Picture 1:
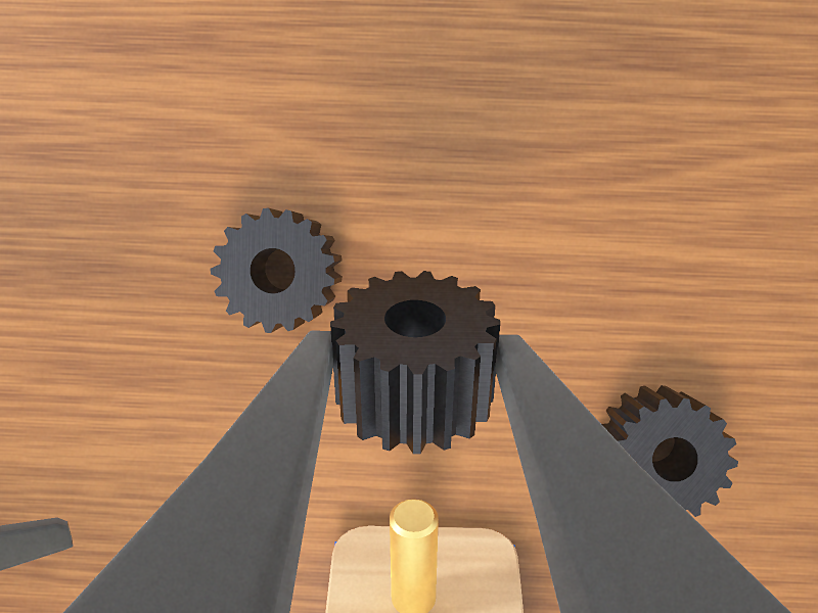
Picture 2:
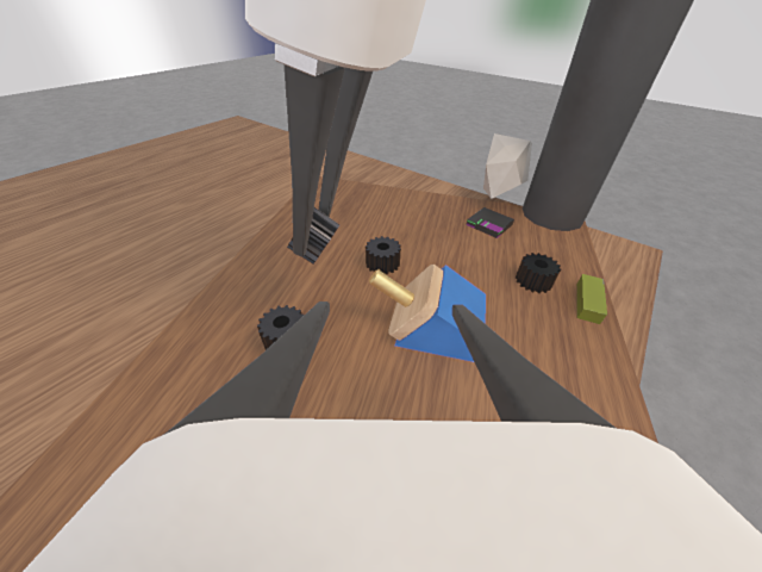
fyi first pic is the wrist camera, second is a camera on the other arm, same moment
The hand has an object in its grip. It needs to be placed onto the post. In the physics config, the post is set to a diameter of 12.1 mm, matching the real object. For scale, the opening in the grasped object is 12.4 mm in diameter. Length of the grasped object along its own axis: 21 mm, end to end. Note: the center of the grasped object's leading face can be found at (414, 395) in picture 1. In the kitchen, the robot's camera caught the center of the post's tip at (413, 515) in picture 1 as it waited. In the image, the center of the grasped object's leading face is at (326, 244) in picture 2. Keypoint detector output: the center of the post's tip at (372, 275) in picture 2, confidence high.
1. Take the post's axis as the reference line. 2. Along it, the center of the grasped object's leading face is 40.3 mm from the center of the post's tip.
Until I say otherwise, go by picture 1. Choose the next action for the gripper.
It's lined up and straight, so slide it straight on.
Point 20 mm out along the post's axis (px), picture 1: (414, 459)
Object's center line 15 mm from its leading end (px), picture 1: (414, 342)
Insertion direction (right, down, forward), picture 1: [0.01, 0.80, 0.60]
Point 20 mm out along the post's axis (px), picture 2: (350, 260)
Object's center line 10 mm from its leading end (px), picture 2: (314, 236)
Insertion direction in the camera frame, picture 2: [0.81, 0.54, 0.25]
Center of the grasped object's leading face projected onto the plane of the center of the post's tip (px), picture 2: (372, 275)
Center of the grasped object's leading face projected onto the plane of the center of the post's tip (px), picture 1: (413, 515)
